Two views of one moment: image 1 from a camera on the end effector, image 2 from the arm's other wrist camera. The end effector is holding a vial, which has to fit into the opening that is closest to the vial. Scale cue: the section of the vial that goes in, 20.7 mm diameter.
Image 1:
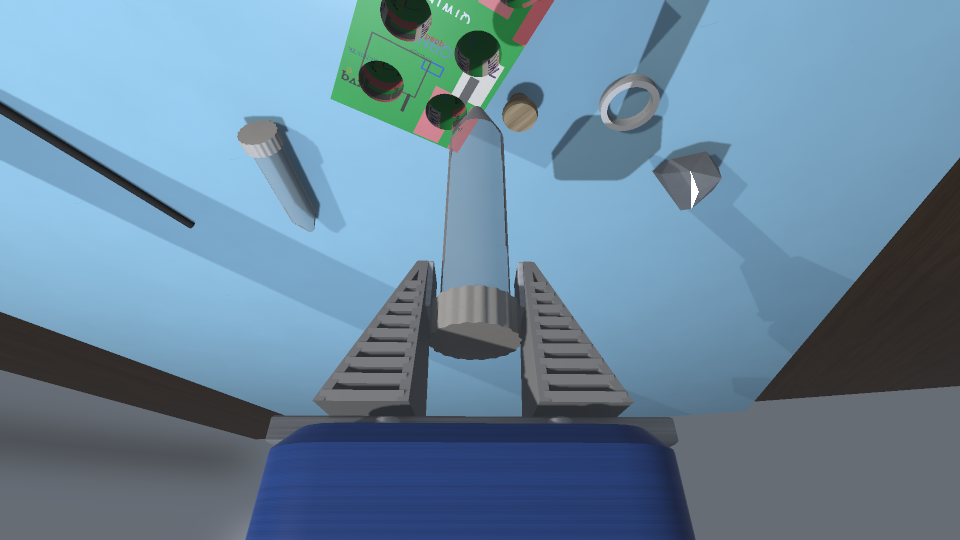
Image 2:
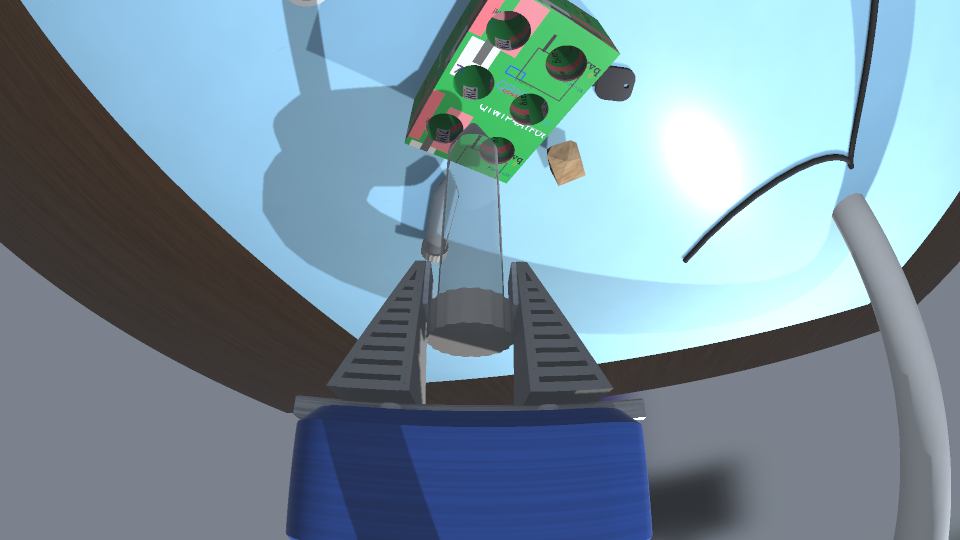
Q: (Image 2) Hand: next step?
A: It's lined up and straight, so push it straight in.
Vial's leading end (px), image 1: (477, 111)
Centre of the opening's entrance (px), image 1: (478, 54)
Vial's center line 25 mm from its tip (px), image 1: (476, 152)
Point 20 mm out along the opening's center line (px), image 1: (477, 79)
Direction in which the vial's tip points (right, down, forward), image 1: [0.00, -0.84, 0.55]
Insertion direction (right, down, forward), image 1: [0.00, -0.83, 0.55]
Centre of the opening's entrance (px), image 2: (473, 82)
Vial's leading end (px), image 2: (473, 127)
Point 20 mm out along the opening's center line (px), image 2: (473, 102)
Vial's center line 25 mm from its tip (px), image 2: (472, 163)
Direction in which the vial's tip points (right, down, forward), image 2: [0.00, -0.83, 0.55]
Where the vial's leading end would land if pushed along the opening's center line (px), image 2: (473, 82)
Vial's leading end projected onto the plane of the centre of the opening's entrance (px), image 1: (477, 55)
